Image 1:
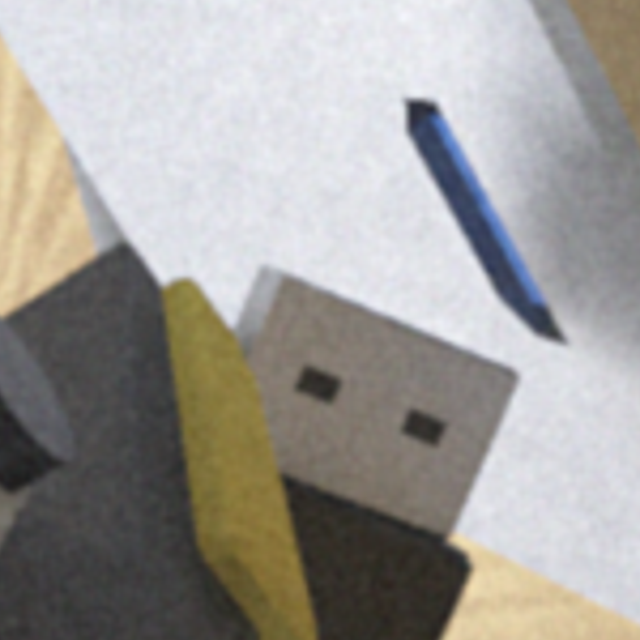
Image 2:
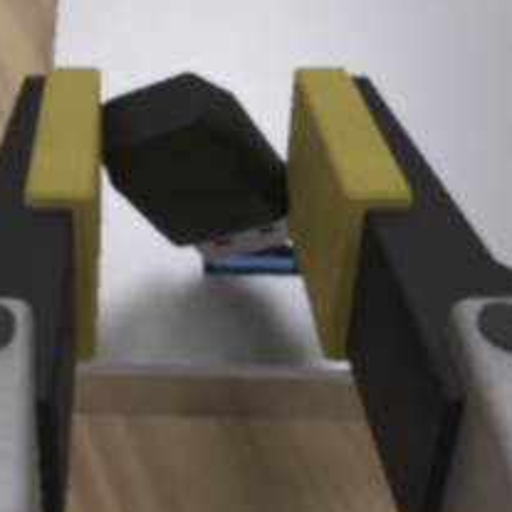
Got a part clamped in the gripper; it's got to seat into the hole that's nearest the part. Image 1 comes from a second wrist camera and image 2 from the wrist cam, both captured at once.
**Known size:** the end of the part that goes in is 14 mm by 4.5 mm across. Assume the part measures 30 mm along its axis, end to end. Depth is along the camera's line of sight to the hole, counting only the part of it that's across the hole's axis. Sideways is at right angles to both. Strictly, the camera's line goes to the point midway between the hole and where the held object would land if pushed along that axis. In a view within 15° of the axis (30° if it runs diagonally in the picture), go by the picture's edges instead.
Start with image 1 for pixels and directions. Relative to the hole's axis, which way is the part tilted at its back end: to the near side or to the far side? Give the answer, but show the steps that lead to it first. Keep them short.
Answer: If it were straight, the part would be seen about 72° from end-on
It's seen about 89° from end-on
Its back end leans 89 - 72 = 17° to the far side, so its leading end points to the near side
Final answer: far side

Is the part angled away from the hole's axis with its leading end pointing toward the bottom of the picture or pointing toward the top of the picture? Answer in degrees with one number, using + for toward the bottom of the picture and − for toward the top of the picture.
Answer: -30

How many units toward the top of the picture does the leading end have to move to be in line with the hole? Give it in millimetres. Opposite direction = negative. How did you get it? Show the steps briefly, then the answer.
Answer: Leading end at (385, 315), hole at (477, 221)
Gap along the axis ≈ 6.5 mm
Pushed straight in, it lands at (487, 236)
Its miss has a component of 18.4 px toward the bottom of the picture
Scale that way ≈ 20.55 px/mm
Offset = 18.4 / 20.55 = 0.9 mm
Final answer: 0.9

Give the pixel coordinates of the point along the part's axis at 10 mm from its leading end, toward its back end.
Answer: (303, 504)

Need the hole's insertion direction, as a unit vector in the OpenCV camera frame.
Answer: [0.79, -0.59, 0.15]

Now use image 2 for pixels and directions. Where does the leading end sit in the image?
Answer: (256, 235)

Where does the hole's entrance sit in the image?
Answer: (254, 258)

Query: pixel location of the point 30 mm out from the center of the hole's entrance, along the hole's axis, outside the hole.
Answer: (302, 129)

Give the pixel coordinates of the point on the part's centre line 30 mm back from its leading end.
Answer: (147, 111)

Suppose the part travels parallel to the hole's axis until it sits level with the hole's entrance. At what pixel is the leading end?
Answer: (247, 259)

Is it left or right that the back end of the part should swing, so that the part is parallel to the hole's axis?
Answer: right
